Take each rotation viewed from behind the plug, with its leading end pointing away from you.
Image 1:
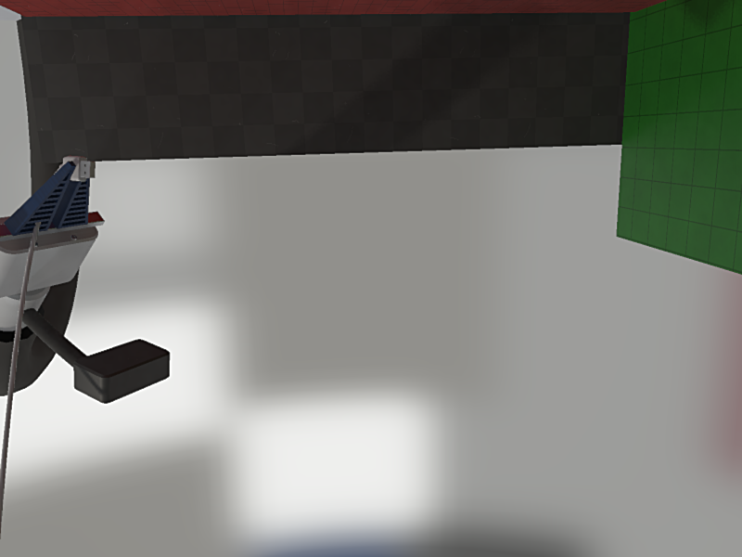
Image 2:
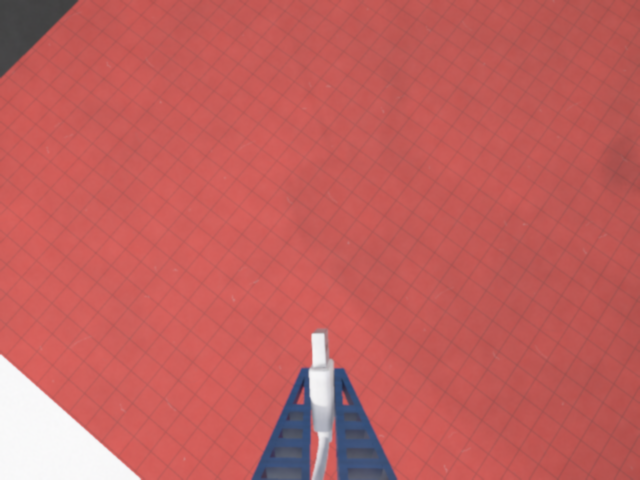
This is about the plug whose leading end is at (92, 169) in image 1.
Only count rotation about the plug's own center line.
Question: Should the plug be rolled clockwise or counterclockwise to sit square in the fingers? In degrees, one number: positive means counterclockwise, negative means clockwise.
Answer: -9

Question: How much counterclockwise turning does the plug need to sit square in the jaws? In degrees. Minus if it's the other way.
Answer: -9
